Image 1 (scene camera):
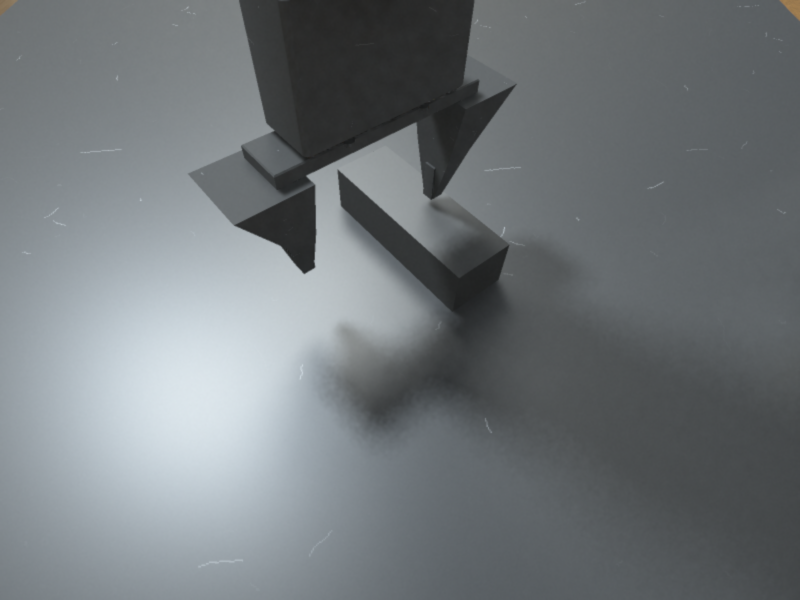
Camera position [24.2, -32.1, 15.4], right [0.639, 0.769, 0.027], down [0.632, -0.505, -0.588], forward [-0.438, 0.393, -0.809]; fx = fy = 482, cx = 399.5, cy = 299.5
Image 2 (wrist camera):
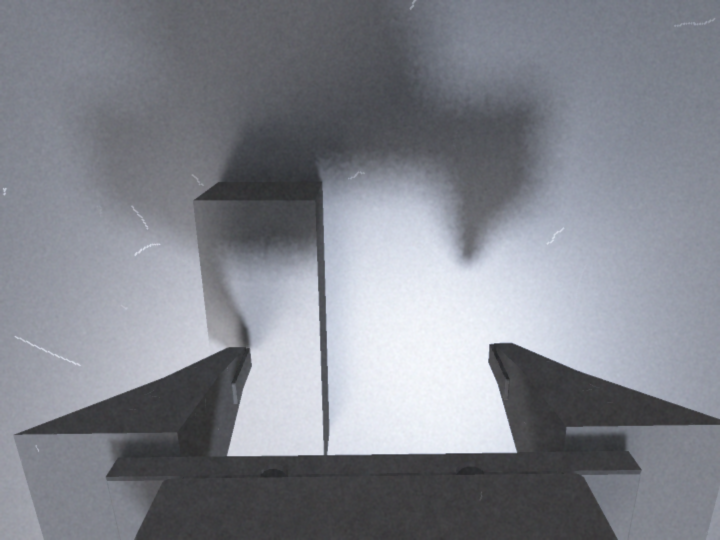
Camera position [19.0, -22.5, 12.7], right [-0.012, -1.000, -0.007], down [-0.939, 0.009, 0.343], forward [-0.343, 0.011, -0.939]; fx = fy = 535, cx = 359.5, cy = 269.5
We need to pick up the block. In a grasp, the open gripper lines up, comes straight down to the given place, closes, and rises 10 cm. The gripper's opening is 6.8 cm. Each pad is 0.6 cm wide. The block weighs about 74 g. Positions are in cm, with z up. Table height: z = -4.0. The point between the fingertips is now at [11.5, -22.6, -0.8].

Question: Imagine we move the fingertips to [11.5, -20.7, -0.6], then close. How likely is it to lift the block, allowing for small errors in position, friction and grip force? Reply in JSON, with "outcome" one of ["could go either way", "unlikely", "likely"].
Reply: {"outcome": "unlikely"}

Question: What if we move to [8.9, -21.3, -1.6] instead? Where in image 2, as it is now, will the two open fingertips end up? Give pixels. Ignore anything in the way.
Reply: [220, 415] and [435, 412]

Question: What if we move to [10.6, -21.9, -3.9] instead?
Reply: [249, 336] and [446, 332]

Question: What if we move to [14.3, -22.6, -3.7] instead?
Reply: [261, 235] and [475, 231]
